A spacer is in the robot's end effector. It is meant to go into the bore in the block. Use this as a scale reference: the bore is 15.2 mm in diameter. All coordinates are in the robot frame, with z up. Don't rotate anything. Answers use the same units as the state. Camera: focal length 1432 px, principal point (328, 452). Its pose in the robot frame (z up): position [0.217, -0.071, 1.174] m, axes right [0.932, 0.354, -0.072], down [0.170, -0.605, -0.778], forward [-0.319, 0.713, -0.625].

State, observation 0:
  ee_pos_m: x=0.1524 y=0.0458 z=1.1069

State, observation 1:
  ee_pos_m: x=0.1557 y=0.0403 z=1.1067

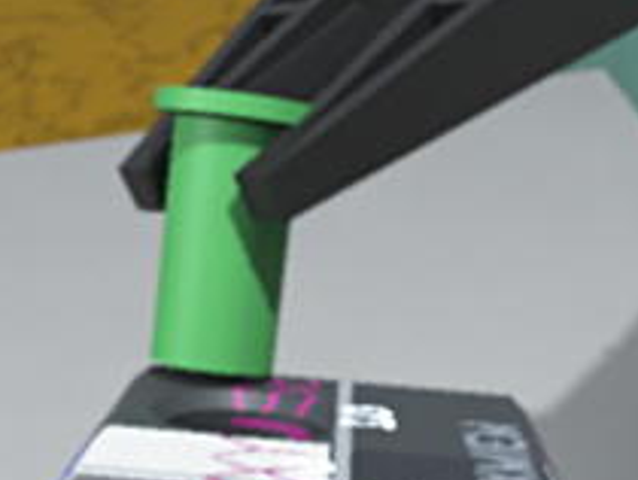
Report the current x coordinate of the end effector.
0.1557 m
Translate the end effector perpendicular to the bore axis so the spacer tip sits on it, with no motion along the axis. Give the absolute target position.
x=0.1652 y=0.0291 z=1.1120
